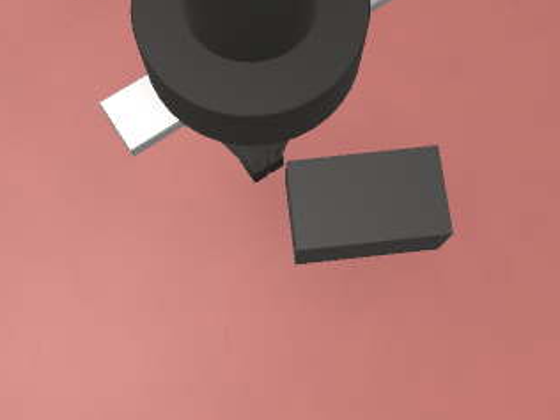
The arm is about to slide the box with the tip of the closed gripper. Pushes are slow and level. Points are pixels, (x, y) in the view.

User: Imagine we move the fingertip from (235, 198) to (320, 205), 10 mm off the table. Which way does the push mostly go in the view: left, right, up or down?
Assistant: right

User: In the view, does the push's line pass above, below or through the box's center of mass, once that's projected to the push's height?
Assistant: Through it

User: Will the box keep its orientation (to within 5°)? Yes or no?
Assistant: Yes
